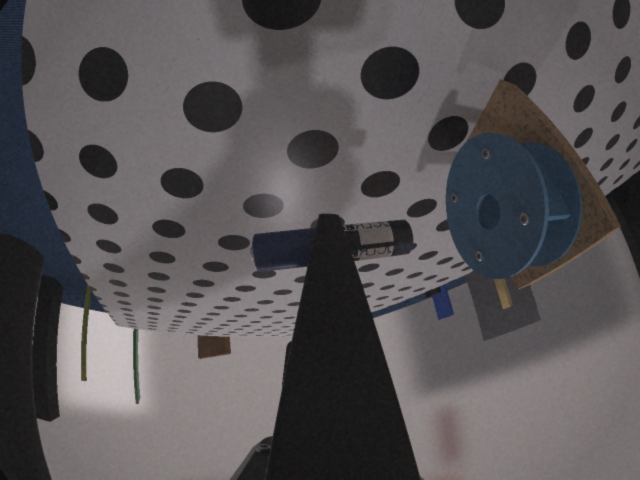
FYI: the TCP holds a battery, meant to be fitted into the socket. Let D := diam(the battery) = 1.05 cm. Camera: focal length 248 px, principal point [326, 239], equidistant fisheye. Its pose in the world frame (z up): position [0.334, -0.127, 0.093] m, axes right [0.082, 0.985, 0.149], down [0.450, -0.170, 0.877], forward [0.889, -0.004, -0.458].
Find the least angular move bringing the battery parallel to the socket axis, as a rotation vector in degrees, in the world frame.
[0, 0, 0]
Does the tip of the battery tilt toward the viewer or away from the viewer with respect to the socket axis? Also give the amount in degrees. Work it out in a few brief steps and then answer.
If it were straight, the battery would be seen about 64° from end-on
It's seen about 64° from end-on
Its back end leans 64 - 64 = 0°
Answer: 0 deg
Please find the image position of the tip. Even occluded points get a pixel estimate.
[406, 236]
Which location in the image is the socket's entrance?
[487, 211]
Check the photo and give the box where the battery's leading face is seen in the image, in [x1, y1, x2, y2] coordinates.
[399, 220, 413, 253]
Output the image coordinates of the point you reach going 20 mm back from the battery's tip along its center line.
[341, 243]
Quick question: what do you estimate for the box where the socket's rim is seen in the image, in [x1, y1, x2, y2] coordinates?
[476, 194, 500, 229]
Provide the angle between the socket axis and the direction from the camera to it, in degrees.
45
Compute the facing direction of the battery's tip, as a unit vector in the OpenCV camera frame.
[0.99, -0.10, 0.12]
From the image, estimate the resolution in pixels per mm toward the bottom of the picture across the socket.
2.7
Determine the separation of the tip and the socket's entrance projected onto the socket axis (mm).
36.8
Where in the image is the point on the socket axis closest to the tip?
[402, 218]
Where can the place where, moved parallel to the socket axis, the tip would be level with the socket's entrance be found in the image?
[491, 227]
